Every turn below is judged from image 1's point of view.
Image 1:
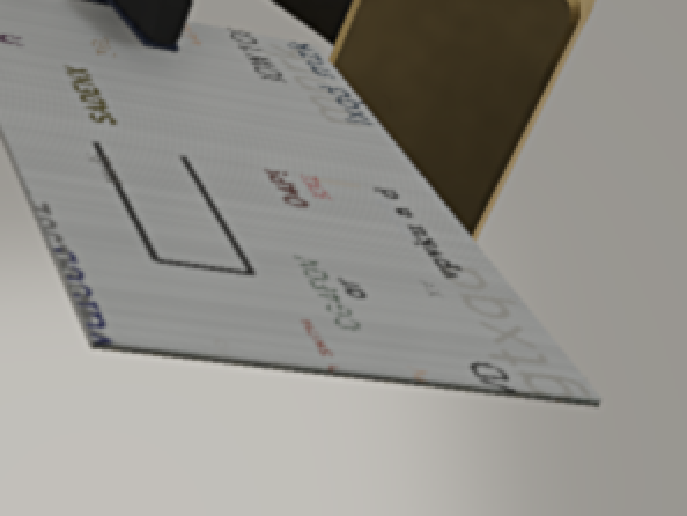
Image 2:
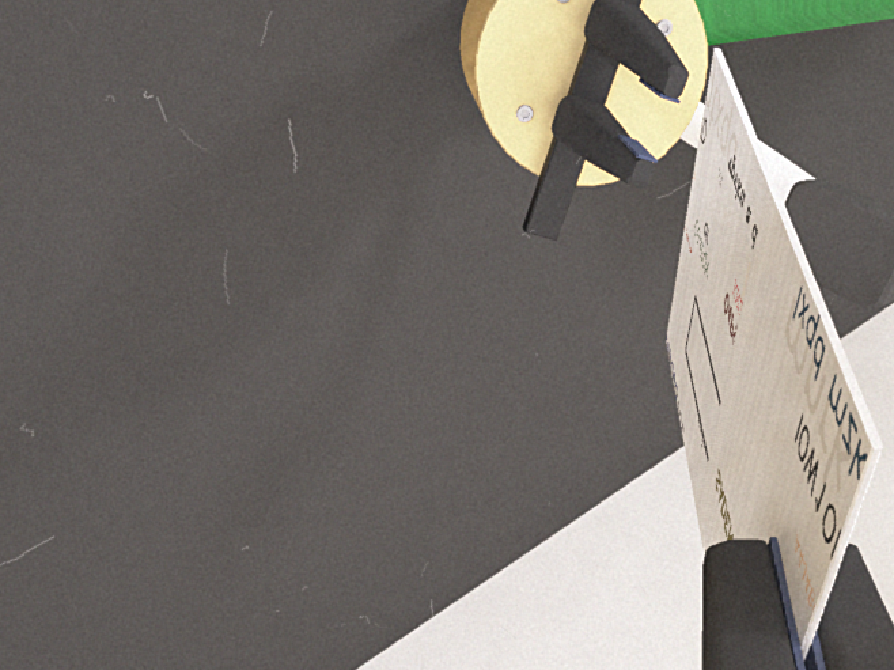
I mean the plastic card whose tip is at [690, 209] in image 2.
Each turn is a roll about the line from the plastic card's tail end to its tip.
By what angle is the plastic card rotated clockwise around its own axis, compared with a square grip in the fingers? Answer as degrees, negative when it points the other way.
-2.7
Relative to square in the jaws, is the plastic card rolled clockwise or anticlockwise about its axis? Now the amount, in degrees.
anticlockwise, 2.7°
